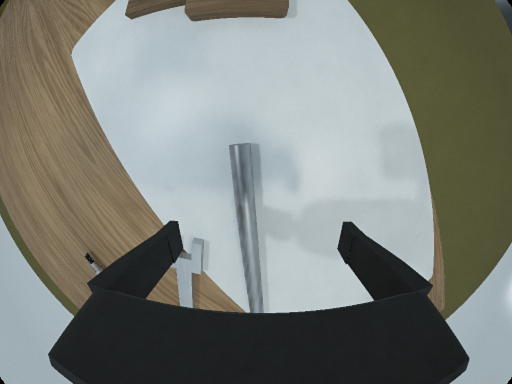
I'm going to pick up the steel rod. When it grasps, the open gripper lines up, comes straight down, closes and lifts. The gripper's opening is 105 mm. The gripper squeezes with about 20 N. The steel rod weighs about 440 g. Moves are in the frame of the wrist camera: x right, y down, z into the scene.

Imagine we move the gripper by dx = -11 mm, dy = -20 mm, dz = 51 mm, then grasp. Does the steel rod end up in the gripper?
No

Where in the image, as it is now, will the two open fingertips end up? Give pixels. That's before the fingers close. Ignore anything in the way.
(189, 201) and (305, 201)
